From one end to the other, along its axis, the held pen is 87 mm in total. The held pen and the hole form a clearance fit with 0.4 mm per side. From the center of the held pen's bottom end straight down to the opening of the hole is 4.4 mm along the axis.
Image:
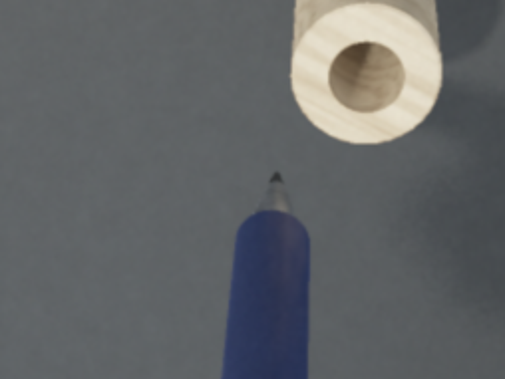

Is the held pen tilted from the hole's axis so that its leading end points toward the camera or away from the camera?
Away
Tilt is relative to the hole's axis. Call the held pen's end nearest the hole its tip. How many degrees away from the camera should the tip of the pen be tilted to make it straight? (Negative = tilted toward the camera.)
-5.3°
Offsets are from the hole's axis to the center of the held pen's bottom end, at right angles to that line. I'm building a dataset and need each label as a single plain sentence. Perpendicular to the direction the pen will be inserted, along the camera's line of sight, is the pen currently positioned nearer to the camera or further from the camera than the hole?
It is positioned further from the camera.
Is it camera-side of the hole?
No.
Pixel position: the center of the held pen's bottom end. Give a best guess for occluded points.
x=276, y=175
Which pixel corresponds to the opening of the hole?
x=366, y=77
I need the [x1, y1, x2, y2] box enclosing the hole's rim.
[328, 41, 405, 112]
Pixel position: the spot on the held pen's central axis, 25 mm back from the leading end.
x=271, y=259
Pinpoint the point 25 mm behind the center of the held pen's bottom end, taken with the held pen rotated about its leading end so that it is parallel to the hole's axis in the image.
x=270, y=273
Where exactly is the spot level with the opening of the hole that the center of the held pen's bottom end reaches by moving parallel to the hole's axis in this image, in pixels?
x=277, y=159
